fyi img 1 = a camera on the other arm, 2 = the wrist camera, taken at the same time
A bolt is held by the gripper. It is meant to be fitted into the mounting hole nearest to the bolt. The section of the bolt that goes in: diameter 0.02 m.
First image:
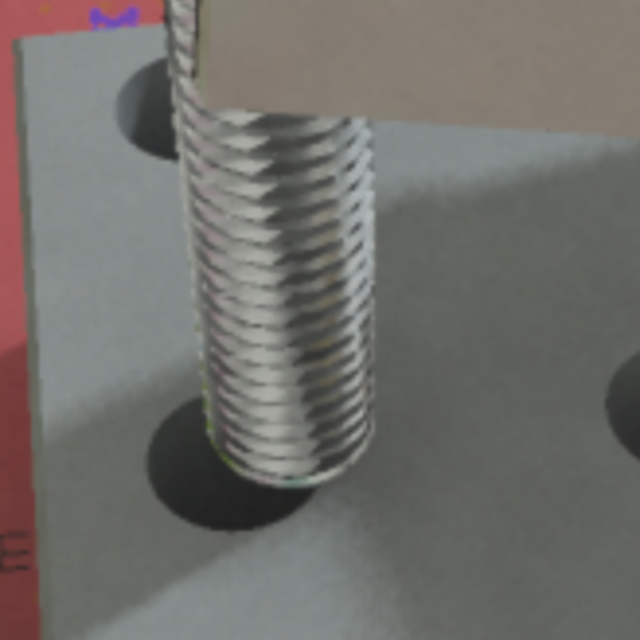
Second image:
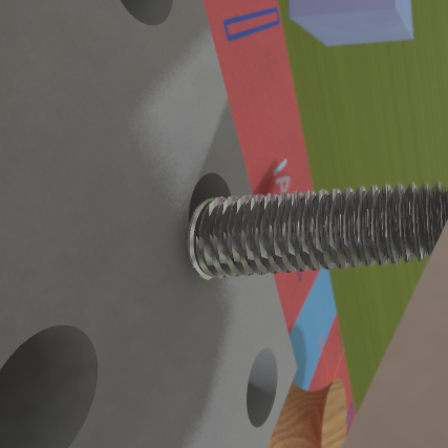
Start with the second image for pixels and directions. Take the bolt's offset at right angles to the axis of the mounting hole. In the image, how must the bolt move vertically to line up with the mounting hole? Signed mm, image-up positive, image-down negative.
+5.9 mm

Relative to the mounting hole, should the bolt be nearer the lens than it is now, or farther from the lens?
Farther
